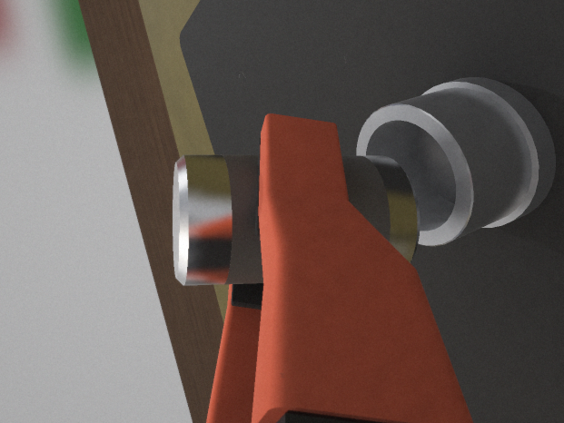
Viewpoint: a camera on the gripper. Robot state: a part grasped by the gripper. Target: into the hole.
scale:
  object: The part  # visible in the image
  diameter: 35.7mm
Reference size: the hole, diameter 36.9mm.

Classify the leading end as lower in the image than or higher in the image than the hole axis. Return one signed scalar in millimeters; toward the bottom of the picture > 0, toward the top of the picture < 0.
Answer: 10
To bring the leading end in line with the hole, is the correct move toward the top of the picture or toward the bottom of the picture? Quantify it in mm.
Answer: 10 mm up
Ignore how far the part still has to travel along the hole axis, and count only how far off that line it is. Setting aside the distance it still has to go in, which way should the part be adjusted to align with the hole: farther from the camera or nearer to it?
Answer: Farther
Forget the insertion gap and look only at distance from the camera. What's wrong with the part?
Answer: Too close to the camera.
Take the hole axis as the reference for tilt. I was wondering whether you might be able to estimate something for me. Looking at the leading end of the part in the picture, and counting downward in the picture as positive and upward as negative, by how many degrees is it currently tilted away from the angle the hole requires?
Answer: +19°
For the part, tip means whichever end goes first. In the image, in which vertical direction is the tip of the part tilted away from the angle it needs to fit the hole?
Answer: Down
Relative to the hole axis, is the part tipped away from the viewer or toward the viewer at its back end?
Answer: away
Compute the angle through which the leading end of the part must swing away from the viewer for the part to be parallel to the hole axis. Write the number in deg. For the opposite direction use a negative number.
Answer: 9
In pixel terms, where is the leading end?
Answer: [389, 216]
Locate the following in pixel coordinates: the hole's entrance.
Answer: [406, 176]
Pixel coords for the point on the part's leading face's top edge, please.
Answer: [382, 164]
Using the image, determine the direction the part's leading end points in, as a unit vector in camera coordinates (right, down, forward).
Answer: [0.99, 0.01, 0.14]
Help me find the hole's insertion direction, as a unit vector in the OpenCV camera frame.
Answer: [0.89, -0.25, 0.37]
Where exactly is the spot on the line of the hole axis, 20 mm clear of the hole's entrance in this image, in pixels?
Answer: [357, 193]
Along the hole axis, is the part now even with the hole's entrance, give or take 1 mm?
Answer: no
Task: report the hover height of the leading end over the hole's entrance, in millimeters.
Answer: 16
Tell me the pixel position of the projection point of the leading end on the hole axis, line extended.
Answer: [366, 190]
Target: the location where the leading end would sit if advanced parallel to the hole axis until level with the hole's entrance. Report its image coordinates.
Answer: [429, 200]
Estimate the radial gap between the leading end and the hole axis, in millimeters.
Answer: 11
